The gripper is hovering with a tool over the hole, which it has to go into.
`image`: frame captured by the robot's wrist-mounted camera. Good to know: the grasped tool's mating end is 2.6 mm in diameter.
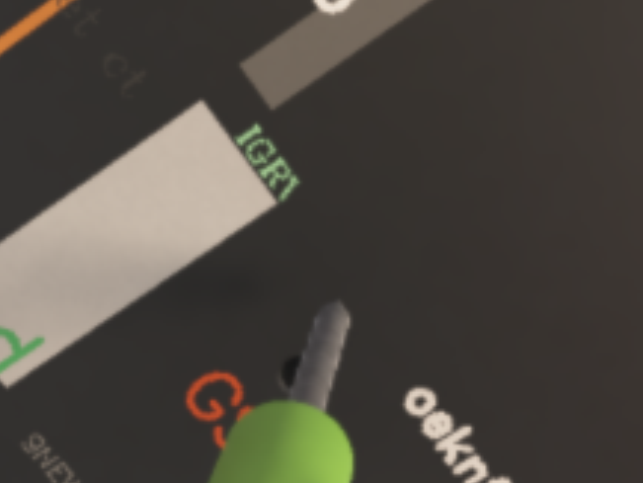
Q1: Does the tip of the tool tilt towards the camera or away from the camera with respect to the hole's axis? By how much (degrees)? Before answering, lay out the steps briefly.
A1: Tip at (338, 302)
20 mm back along its center line: (306, 403)
If it were straight, that would be at (336, 401)
The difference has a component of 4.1 px away from the camera
At about 13.6 px/mm, that's 4.1 / 13.6 = 0.3 mm
Its rear end leans asin(0.3 / 20) = 1° that way, so its tip points towards the camera
=> 1° towards
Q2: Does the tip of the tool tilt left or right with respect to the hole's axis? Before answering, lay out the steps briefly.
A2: Tip at (338, 302)
20 mm back along its center line: (306, 403)
If it were straight, that would be at (336, 401)
The difference has a component of 29.7 px left
At about 14.8 px/mm, that's 29.7 / 14.8 = 2.0 mm
Its rear end leans asin(2.0 / 20) = 6° that way, so its tip points right
=> right
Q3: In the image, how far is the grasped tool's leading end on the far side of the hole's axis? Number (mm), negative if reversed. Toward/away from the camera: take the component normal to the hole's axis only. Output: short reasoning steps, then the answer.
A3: Tip at (338, 302), hole at (299, 376)
Gap along the axis ≈ 4.7 mm
Pushed straight in, it lands at (338, 283)
Its miss has a component of 94.2 px towards the camera
Scale that way ≈ 11.27 px/mm
Offset = 94.2 / 11.27 = 8.4 mm
=> -8.4
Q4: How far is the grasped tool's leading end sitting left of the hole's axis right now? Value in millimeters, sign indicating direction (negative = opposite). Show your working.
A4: Tip at (338, 302), hole at (299, 376)
Gap along the axis ≈ 4.7 mm
Pushed straight in, it lands at (338, 283)
Its miss has a component of 34.0 px right
Scale that way ≈ 12.01 px/mm
Offset = 34.0 / 12.01 = 2.8 mm
=> -2.8
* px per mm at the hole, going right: 11.9
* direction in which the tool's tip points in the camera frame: [0.08, -0.42, 0.91]
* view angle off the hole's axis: 22°
